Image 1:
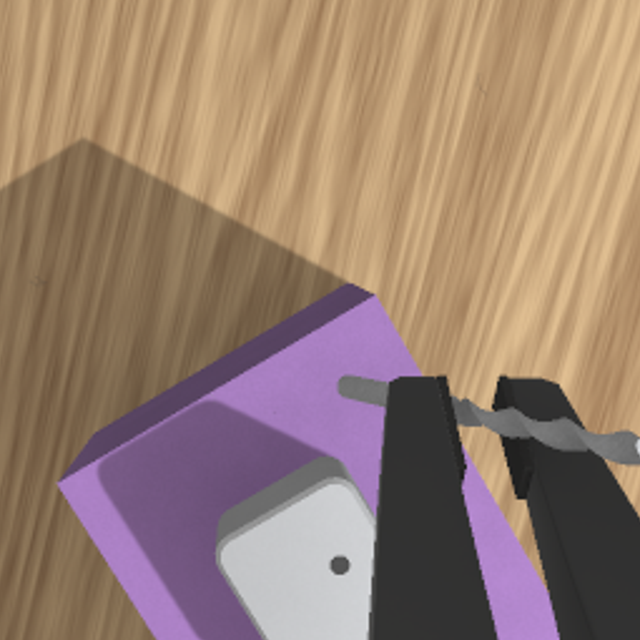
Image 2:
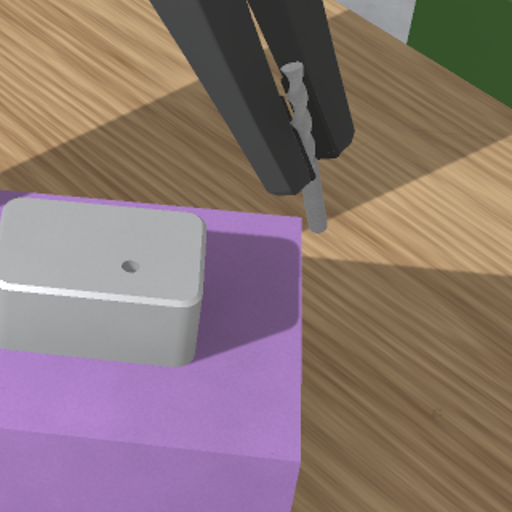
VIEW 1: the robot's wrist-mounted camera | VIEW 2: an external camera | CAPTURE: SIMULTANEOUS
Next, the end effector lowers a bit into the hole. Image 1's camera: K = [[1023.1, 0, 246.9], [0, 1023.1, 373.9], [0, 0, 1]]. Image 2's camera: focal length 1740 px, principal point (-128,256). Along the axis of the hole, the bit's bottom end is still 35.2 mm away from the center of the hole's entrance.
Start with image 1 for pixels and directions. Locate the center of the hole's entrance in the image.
(339,565)
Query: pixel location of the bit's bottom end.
(346,386)
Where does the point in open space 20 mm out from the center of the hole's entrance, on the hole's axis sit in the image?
(350,600)
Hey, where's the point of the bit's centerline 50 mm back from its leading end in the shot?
(556,432)
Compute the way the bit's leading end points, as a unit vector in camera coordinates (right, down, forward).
[-0.42, -0.10, 0.90]
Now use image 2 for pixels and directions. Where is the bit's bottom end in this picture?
(318,225)
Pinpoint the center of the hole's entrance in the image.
(130,266)
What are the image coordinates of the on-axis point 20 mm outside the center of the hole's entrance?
(136,202)
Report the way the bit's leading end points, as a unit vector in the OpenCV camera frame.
[0.29, 0.42, 0.86]
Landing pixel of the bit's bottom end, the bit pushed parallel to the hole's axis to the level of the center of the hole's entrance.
(295,342)
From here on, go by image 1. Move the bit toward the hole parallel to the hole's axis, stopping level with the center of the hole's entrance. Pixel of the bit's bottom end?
(328,359)
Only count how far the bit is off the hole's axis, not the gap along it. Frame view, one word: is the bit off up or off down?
up
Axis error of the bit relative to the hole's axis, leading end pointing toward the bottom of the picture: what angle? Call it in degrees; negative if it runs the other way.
+1.3
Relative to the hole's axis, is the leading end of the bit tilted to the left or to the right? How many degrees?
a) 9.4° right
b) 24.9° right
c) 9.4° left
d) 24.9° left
d
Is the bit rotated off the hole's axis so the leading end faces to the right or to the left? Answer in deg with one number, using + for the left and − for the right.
+24.9
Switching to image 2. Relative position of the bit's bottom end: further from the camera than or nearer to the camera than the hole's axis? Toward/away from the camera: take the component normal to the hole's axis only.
Nearer
